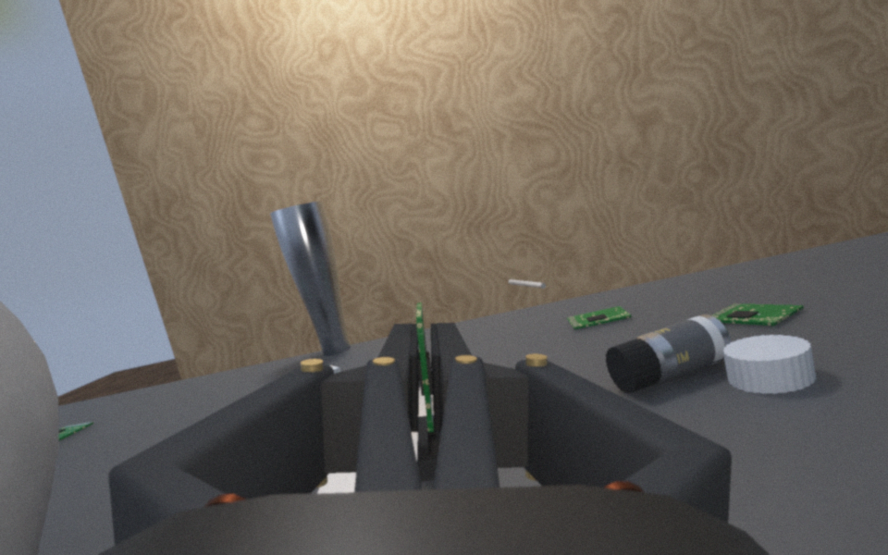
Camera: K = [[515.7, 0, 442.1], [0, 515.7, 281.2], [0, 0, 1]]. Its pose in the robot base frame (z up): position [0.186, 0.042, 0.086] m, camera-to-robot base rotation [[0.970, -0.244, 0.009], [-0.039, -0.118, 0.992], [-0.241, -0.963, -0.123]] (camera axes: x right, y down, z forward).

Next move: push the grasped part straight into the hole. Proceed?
Yes. It's lined up and straight, so push it straight in.

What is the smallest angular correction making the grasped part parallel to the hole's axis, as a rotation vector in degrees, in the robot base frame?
[0, 0, 0]

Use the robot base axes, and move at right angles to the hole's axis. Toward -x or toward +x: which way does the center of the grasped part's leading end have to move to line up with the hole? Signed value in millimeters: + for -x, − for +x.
0.1
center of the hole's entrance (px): (431, 435)
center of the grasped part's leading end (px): (430, 415)
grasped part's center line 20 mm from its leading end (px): (423, 354)
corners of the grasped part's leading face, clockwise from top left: (427, 400), (431, 400), (433, 432), (428, 432)
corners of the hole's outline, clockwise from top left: (427, 418), (435, 417), (437, 454), (428, 455)
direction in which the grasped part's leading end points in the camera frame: [0.10, 0.99, 0.12]
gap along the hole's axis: 6.8 mm
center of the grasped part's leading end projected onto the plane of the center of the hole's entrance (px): (432, 435)
